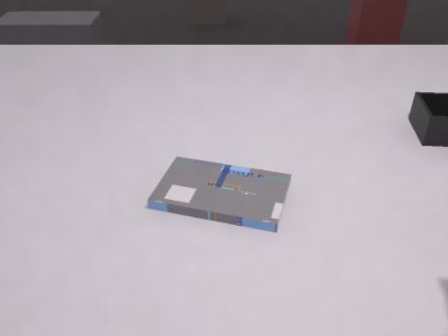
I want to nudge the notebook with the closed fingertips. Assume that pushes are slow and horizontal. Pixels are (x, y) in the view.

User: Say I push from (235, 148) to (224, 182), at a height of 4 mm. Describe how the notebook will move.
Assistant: It slides along with almost no turn.

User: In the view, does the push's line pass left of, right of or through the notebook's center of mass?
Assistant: Through it

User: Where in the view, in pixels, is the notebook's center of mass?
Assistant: (221, 191)

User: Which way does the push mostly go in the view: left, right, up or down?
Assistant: down
